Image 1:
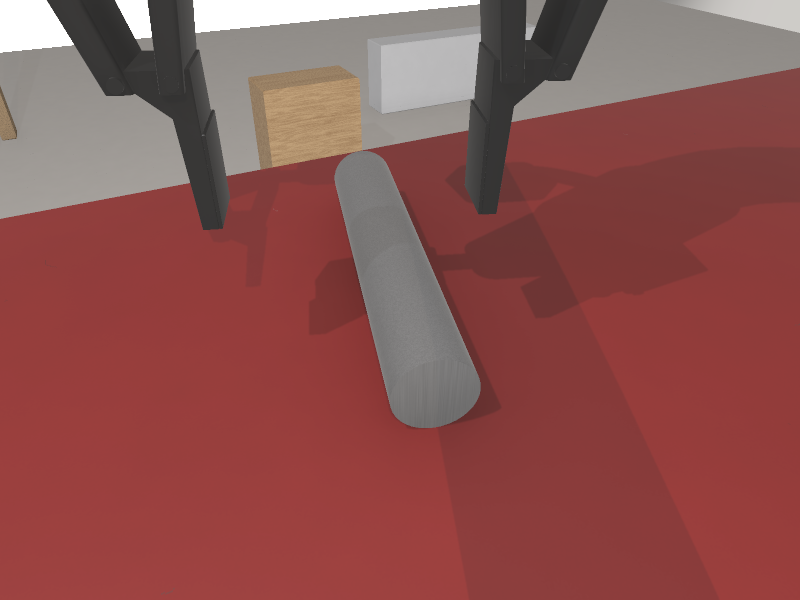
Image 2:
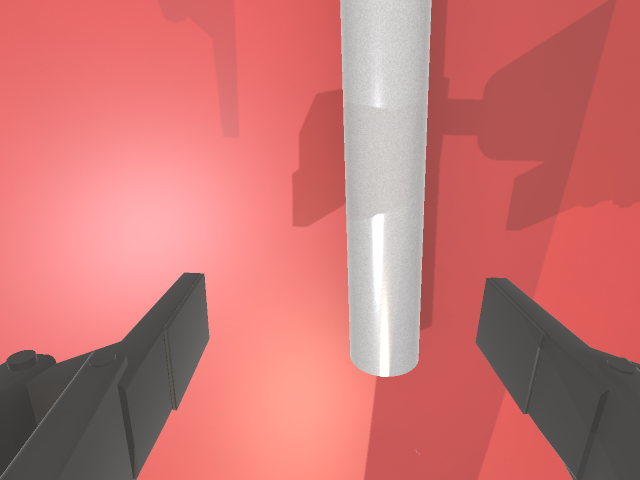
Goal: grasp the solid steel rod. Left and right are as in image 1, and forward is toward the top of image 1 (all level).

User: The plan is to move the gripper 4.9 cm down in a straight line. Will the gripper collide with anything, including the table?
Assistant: No.
